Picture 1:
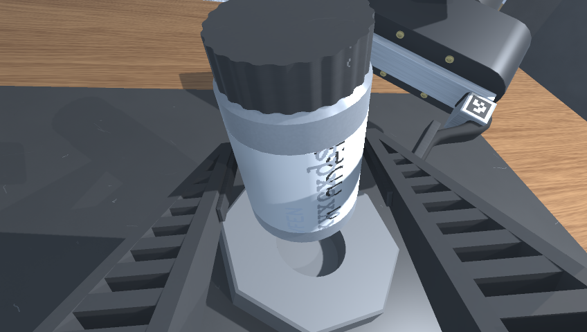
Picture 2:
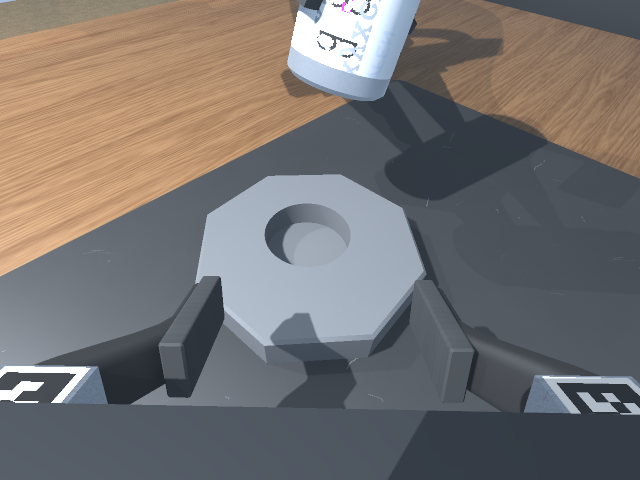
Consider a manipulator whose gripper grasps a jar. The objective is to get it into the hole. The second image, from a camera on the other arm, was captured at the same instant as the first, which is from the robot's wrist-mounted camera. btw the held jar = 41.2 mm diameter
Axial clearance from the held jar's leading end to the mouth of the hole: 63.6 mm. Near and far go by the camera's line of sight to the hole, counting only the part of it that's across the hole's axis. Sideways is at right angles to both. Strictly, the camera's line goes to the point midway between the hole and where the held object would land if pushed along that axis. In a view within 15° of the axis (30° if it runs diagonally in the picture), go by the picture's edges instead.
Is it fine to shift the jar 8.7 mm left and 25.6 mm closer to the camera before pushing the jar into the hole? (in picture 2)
Not yet. Swing the jar's back end 13 degrees left and 11 degrees closer to the camera, pivoting on its lower end. Then make that move, and slide it straight in.
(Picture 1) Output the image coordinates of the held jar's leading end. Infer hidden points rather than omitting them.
(303, 197)
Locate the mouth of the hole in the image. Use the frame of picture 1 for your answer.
(311, 241)
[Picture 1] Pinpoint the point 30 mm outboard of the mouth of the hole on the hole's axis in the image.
(326, 213)
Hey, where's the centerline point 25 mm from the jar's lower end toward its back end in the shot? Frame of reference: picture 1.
(299, 155)
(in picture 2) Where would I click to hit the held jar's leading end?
(335, 82)
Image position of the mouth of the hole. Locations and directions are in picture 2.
(307, 232)
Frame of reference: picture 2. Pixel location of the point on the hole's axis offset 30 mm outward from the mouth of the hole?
(309, 185)
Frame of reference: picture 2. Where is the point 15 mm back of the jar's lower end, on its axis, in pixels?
(347, 42)
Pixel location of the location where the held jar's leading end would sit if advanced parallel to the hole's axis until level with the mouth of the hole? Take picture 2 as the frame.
(326, 198)
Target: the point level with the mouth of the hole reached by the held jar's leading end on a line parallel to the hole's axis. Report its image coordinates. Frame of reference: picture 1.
(275, 265)
